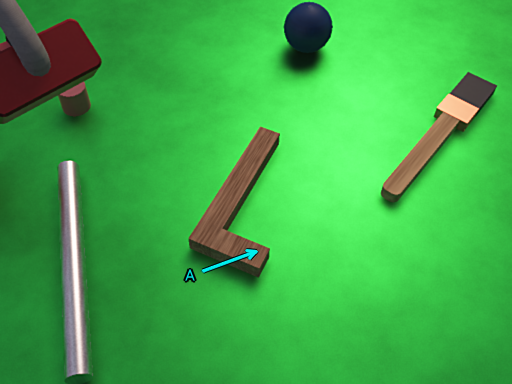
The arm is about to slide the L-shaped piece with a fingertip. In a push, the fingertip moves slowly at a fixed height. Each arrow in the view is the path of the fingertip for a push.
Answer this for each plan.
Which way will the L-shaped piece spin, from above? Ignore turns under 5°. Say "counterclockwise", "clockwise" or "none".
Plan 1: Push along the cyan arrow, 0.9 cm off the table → counterclockwise
